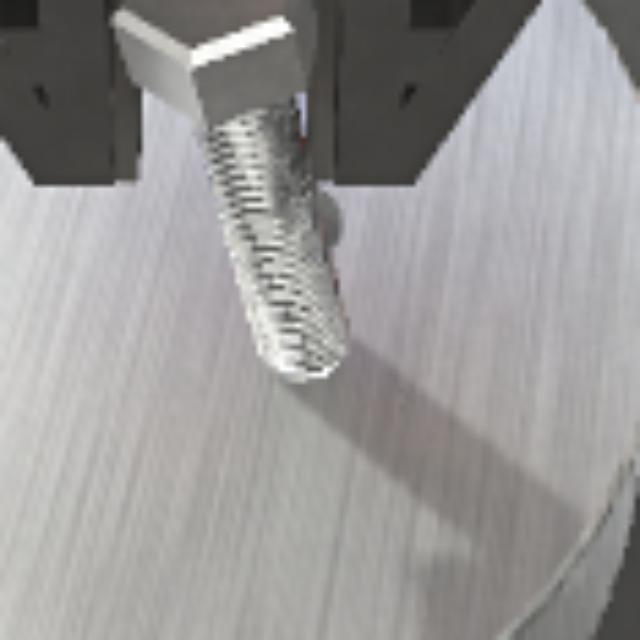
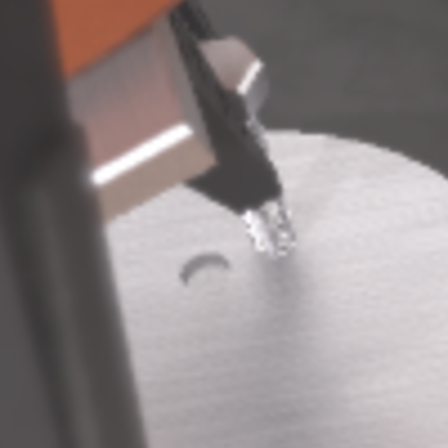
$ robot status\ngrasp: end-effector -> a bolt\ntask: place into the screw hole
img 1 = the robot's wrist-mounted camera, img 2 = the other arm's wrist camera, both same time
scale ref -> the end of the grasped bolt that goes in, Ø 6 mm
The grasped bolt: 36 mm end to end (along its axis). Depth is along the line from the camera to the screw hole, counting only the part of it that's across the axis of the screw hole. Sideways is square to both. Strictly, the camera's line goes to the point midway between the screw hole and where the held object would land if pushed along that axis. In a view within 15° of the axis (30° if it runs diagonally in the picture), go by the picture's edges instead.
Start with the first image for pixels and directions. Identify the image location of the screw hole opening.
[292, 223]
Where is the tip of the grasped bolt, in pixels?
[304, 341]
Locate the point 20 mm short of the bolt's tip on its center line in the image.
[258, 164]
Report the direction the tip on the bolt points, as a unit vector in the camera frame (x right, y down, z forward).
[0.16, 0.63, 0.76]
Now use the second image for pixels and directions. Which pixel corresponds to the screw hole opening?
[205, 272]
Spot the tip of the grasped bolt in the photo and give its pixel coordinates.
[274, 240]
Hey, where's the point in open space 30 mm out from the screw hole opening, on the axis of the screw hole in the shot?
[145, 118]
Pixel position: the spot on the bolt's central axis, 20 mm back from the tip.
[244, 149]
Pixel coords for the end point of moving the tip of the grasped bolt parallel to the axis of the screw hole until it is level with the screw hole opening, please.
[276, 246]
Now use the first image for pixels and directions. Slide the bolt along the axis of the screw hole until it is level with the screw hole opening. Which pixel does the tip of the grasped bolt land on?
[305, 352]
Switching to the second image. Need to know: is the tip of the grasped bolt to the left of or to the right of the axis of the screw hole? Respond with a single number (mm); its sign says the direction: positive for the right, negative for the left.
10.1
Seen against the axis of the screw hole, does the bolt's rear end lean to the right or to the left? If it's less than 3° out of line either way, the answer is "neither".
neither
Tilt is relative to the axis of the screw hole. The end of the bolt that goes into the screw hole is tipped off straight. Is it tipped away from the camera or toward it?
away
